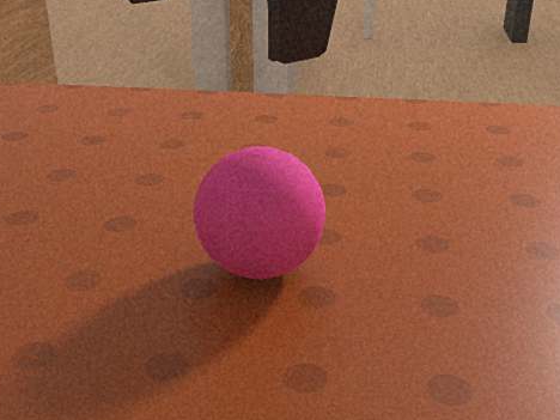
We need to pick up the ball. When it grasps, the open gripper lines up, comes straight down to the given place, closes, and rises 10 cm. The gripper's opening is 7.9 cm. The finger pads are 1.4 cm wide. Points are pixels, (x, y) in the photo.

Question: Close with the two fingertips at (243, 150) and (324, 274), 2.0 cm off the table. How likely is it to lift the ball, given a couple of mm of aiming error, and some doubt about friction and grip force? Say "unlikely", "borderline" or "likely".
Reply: likely
